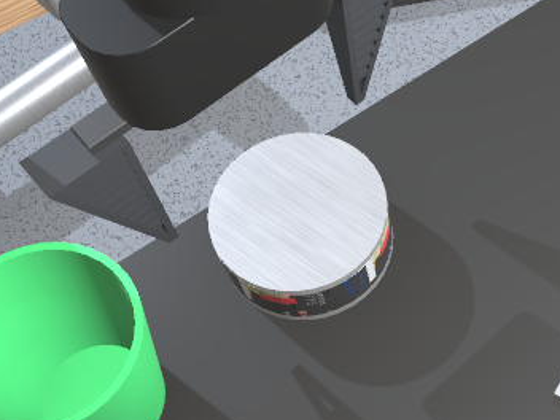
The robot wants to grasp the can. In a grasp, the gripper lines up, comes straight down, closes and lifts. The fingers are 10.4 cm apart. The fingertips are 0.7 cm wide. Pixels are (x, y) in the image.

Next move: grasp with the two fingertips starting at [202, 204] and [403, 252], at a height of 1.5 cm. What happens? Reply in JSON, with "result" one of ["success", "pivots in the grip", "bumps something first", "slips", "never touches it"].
{"result": "success"}
